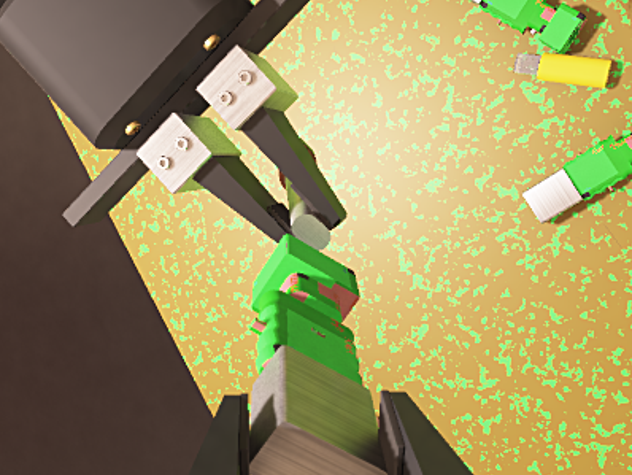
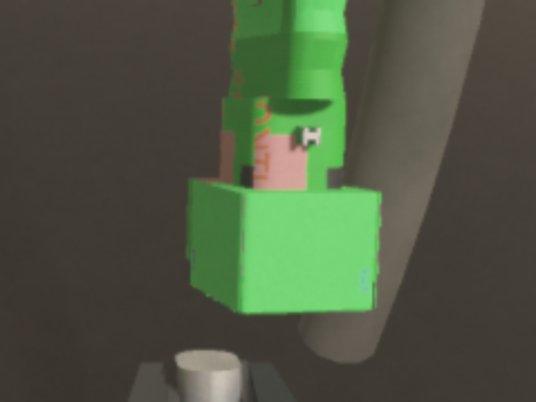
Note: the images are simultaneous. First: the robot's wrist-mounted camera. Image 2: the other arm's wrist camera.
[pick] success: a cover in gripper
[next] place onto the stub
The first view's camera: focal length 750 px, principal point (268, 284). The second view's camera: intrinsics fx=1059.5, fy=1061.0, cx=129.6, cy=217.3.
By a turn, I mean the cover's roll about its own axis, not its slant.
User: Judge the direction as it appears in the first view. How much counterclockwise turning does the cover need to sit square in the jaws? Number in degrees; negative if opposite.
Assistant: 32
